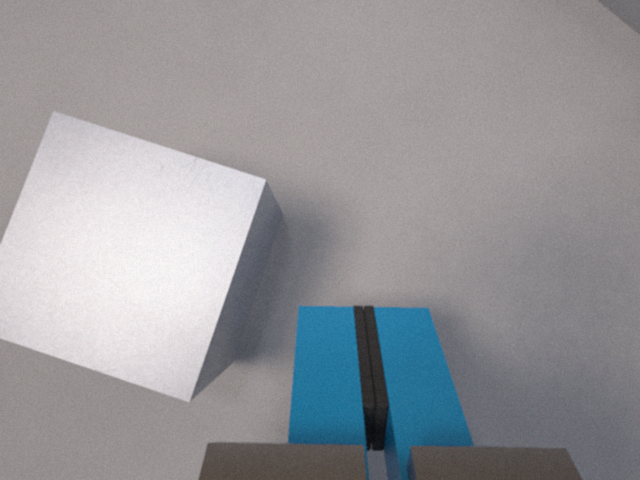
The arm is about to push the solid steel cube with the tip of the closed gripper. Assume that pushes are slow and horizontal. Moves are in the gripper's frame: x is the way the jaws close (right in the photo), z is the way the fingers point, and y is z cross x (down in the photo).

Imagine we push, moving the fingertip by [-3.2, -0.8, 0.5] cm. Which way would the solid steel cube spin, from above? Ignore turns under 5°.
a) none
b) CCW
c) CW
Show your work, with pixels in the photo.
The push goes from [361, 325] to [225, 281].
In the photo, it goes mostly left.
The center of mass is at [159, 258].
The push's line passes through the center of mass.
Pushing left, through the center of mass, slides it with almost no turn.
Answer: a

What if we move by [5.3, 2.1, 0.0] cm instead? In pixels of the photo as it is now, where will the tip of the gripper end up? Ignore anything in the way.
[566, 394]

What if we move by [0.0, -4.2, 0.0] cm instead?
[374, 149]
